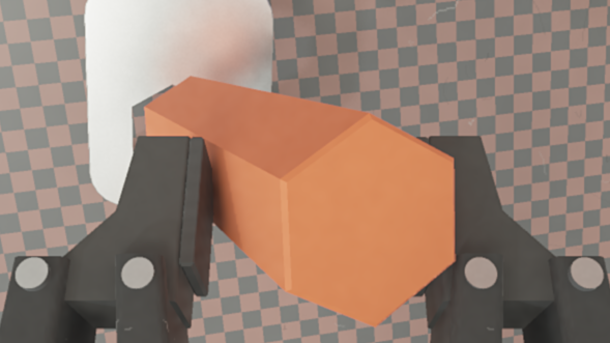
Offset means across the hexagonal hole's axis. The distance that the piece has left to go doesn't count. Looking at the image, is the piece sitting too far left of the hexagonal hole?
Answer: No
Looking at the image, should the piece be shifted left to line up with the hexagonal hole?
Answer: Yes
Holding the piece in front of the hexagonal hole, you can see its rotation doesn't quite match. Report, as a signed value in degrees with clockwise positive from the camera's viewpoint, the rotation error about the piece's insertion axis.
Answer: -3 degrees
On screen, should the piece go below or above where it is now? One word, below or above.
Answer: below
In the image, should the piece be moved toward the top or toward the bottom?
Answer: Bottom
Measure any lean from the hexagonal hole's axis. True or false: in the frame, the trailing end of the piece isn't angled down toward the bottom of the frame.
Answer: True
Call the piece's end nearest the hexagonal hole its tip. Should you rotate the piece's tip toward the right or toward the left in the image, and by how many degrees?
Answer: Toward the right, 13°
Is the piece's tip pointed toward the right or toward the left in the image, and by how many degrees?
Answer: Toward the left, 13°
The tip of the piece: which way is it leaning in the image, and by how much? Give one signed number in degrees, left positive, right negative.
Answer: 13°
